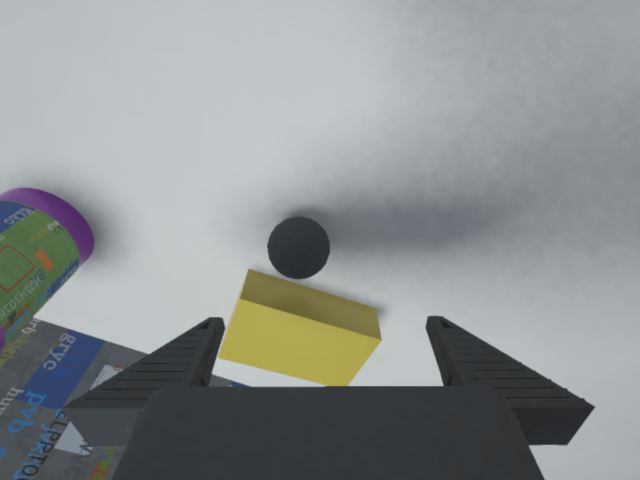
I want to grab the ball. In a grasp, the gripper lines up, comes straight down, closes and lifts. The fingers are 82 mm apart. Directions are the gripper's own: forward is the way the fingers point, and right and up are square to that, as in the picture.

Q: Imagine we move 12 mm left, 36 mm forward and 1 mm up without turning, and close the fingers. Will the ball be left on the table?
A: Yes
